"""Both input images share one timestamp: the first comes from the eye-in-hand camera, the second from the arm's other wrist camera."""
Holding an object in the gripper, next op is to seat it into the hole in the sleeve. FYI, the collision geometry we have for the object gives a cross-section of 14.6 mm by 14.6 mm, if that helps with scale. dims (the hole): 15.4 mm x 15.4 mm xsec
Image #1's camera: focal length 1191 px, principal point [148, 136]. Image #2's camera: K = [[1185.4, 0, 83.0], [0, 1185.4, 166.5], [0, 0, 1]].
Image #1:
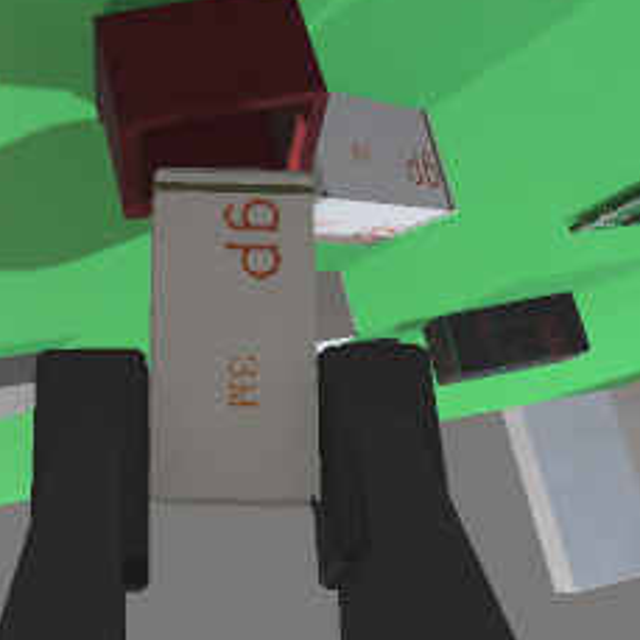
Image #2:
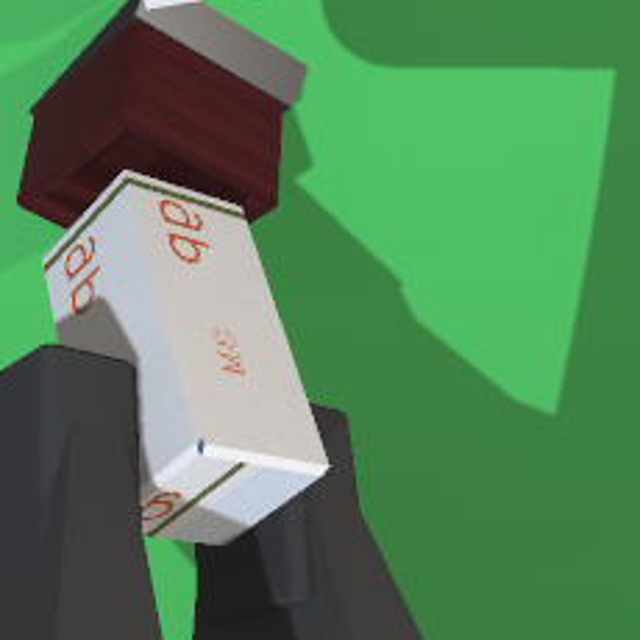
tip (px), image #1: [228, 186]
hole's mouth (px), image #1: [220, 159]
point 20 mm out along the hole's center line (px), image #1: [270, 346]
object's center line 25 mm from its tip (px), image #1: [227, 448]
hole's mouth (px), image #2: [143, 202]
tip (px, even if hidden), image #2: [140, 228]
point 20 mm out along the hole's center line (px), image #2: [120, 378]
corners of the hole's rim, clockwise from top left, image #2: [41, 202], [126, 135], [250, 202], [159, 261]
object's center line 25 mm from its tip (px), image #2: [198, 450]
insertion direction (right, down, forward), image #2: [0.14, -0.79, 0.59]
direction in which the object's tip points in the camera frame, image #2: [-0.17, -0.74, 0.65]
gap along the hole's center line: 3 mm
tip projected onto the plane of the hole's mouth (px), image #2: [143, 202]
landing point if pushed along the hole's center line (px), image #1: [220, 159]
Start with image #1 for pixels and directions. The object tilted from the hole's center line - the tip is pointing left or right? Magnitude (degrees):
right, 15°
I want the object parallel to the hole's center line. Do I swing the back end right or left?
right
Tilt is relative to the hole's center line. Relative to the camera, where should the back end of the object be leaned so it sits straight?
Toward the camera
